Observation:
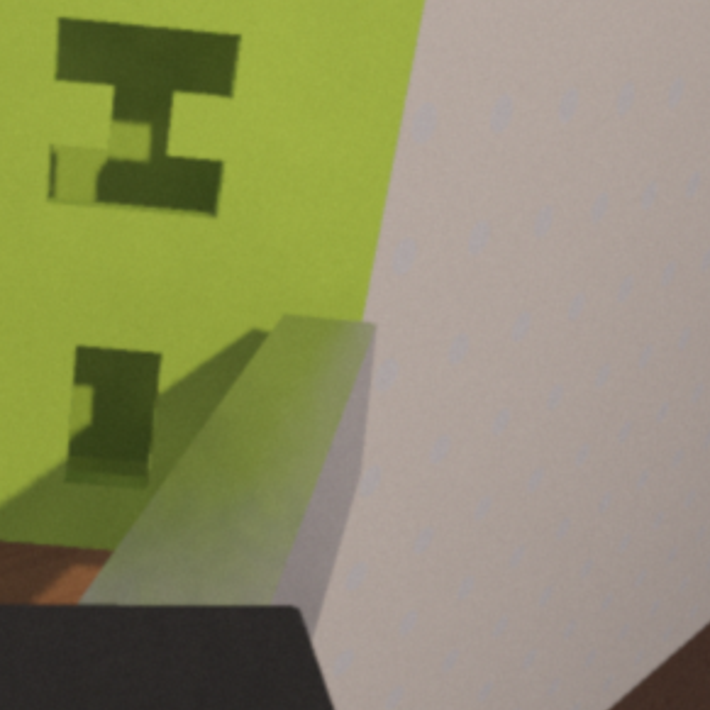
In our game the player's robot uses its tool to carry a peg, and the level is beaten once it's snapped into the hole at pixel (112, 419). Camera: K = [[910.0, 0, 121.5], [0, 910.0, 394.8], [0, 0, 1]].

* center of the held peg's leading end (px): (323, 394)
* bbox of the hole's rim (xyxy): [64, 344, 162, 489]
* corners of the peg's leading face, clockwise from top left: (283, 313), (377, 323), (361, 473), (274, 459)
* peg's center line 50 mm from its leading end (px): (242, 572)
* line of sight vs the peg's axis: 23 deg
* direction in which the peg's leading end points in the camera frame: [0.35, -0.36, 0.87]
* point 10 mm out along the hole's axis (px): (111, 445)
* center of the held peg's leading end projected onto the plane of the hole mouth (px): (311, 373)
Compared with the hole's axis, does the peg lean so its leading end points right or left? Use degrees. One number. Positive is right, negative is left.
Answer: 20
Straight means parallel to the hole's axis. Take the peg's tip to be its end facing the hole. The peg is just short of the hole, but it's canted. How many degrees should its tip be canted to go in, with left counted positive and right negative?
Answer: +20°
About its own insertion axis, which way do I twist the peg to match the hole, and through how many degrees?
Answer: Clockwise, through 5 degrees.
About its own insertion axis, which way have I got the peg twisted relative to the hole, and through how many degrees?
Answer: Counterclockwise, through 5 degrees.
